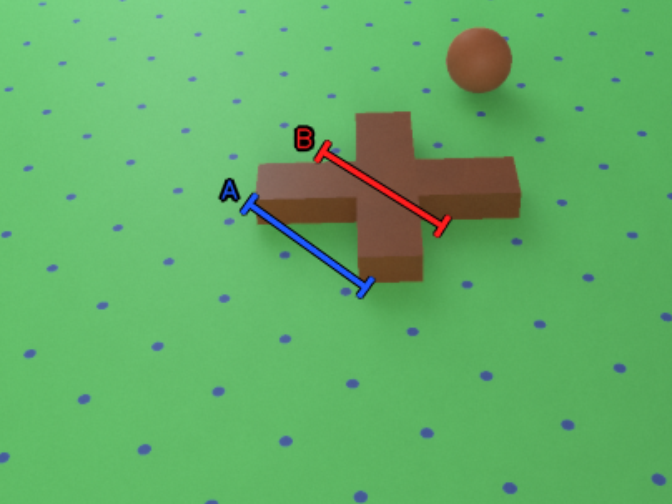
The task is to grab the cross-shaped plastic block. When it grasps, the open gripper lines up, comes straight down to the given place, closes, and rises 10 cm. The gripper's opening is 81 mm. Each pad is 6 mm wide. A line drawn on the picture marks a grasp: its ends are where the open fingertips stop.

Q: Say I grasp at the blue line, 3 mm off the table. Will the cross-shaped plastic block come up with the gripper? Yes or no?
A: No
